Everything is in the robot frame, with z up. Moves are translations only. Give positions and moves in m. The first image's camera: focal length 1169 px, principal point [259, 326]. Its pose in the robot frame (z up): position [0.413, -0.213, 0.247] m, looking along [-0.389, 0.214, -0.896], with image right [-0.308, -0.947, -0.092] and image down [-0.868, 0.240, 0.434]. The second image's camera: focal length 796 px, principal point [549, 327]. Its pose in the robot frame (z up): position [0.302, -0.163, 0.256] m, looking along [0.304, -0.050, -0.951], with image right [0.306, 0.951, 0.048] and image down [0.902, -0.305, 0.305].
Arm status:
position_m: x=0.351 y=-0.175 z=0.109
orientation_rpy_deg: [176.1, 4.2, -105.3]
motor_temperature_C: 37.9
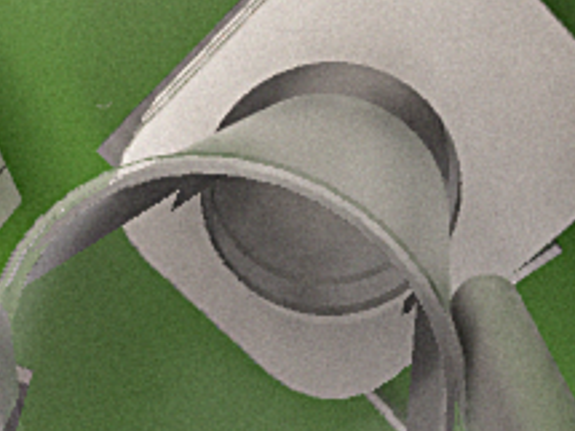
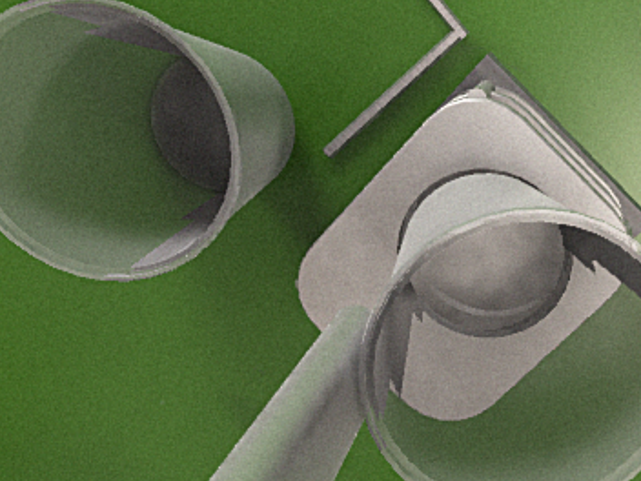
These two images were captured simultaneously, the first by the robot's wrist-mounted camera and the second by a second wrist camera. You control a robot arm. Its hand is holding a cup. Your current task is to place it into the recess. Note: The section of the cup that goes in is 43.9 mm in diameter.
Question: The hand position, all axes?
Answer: x=0.351 y=-0.175 z=0.109

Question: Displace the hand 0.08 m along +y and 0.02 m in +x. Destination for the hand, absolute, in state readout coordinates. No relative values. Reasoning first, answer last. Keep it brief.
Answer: Now at x=0.351 y=-0.175 z=0.109
Move by x=0.020 y=0.080 z=0.000
x: 0.351 + 0.020 = 0.371
y: -0.175 + 0.080 = -0.095
z: 0.109 + 0.000 = 0.109
Answer: x=0.371 y=-0.095 z=0.109

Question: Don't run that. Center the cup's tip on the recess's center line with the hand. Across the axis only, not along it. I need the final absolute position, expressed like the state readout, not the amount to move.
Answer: x=0.353 y=-0.177 z=0.109
